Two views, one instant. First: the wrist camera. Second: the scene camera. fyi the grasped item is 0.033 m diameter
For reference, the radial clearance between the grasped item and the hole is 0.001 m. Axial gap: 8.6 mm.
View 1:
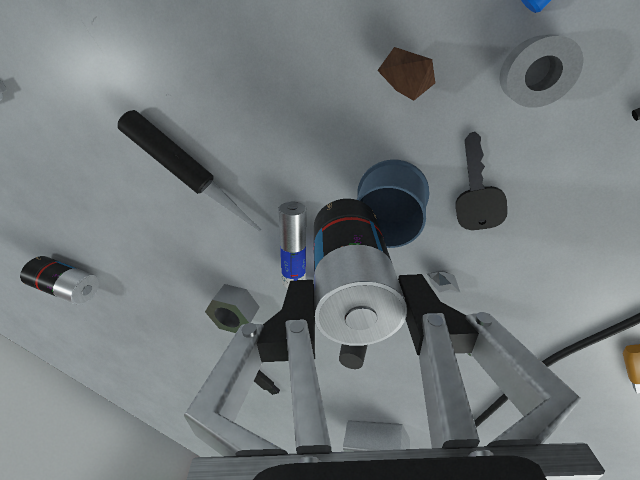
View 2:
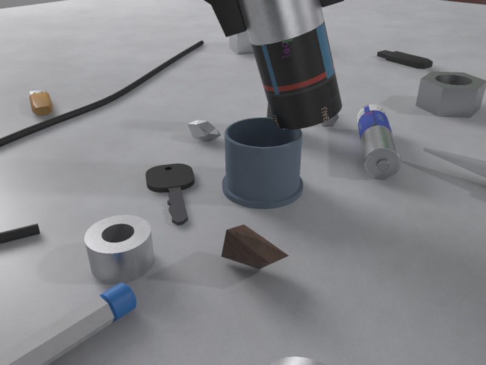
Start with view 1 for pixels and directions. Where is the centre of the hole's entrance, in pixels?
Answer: (387, 218)
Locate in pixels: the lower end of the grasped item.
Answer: (345, 226)
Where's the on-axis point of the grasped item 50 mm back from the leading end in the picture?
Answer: (356, 294)
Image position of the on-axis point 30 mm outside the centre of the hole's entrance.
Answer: (381, 252)
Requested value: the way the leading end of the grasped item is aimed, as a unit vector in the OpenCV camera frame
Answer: [-0.01, -0.55, 0.83]
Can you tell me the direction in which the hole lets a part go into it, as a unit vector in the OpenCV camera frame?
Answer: [0.27, -0.54, 0.79]
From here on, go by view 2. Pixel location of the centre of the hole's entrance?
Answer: (263, 131)
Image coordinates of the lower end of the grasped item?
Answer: (307, 113)
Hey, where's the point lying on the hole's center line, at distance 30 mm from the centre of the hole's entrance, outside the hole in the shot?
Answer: (264, 70)
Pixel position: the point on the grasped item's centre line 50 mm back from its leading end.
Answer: (280, 7)
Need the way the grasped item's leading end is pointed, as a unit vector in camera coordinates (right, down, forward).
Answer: [0.30, 0.84, 0.46]
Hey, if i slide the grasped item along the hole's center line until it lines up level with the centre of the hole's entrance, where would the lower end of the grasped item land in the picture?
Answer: (306, 130)
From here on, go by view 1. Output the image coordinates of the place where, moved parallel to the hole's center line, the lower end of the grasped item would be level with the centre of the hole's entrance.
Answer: (348, 218)
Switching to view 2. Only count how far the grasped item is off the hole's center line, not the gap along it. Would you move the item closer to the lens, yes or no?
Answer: Yes
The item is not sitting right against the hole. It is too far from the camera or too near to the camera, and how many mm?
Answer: Too far from the camera, by 2.8 mm.
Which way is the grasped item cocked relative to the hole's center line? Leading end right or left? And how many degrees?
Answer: right, 17°
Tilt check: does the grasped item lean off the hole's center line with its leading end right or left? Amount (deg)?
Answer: right, 17°
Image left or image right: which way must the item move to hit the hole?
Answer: Image left
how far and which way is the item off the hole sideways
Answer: 20.8 mm right
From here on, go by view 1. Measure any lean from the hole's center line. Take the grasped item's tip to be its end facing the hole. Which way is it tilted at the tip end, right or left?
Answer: left
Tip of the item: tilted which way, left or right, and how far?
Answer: 16° to the left
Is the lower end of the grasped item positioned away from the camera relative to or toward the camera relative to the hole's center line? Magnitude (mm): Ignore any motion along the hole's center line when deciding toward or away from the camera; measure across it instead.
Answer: away, 6.2 mm
